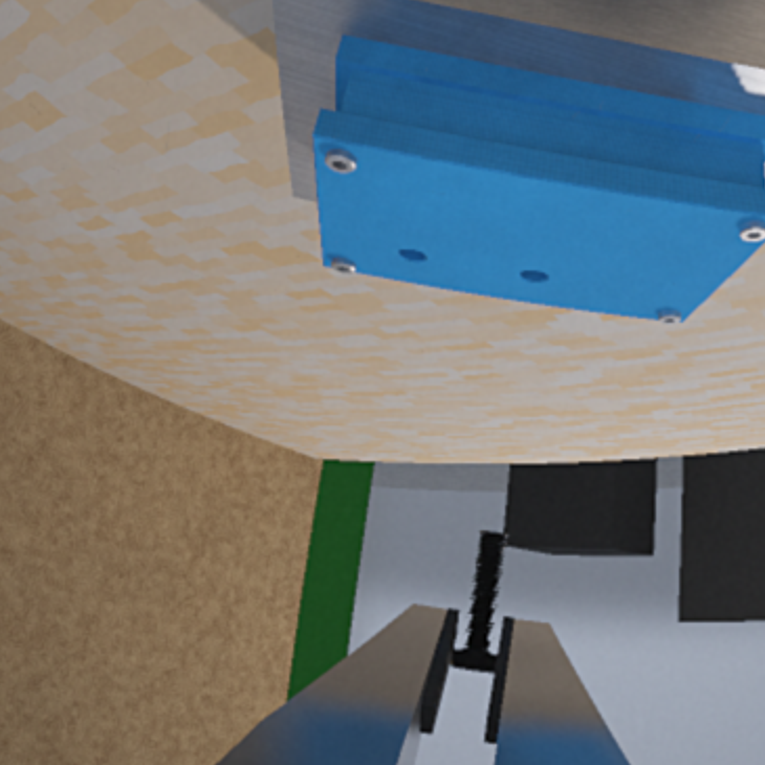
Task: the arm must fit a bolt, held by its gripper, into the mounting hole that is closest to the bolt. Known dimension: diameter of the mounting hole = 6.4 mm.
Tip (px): (493, 532)
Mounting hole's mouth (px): (533, 276)
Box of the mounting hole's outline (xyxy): [519, 271, 547, 282]
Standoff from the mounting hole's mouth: 0.0591 m
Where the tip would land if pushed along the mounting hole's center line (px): (519, 274)
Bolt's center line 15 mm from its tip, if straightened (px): (486, 603)
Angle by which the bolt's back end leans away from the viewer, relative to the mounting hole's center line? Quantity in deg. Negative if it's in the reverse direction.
-3
